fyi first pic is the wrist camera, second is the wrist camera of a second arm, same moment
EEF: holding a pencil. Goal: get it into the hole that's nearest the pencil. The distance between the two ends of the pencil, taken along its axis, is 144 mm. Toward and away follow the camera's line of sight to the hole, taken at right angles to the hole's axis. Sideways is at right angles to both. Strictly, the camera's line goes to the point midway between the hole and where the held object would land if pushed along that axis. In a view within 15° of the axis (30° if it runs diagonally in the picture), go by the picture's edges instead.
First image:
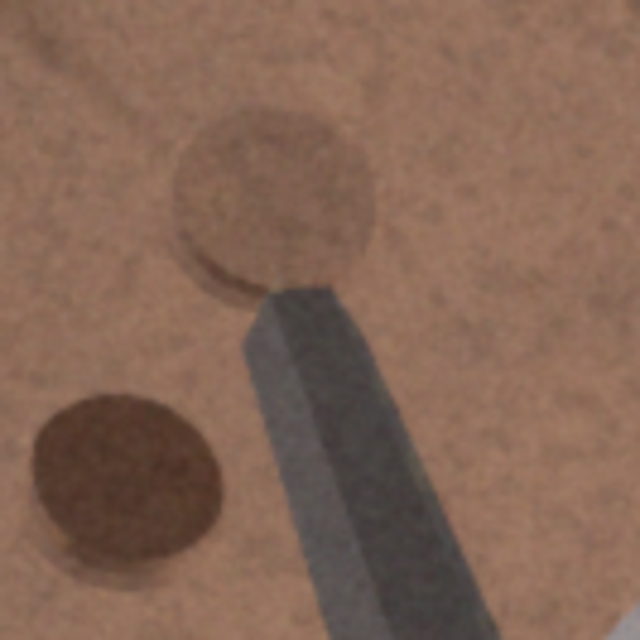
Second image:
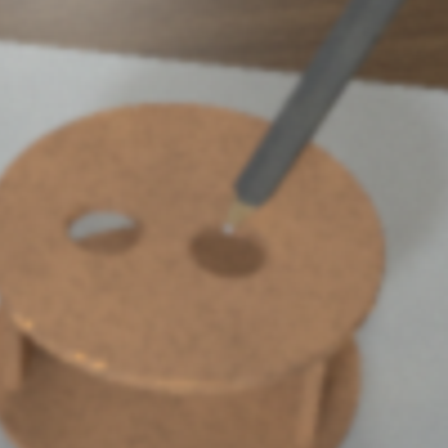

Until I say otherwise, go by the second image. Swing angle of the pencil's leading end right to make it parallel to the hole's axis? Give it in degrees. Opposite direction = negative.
16

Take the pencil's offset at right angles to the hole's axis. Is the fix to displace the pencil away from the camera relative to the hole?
Yes

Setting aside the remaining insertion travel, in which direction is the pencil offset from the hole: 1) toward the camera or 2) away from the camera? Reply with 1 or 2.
1

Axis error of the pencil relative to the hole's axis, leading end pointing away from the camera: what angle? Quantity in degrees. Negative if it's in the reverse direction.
12
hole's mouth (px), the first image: (270,209)
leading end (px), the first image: (280,283)
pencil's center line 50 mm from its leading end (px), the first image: (372,525)
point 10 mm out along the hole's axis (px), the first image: (237,270)
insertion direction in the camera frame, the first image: [0.03, -0.29, 0.96]
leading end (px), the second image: (225,232)
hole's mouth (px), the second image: (230,249)
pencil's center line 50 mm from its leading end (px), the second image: (328,75)
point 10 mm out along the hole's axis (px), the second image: (234,210)
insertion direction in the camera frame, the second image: [-0.03, 0.76, 0.65]
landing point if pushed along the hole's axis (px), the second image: (222,258)
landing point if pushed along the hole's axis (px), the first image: (302,241)
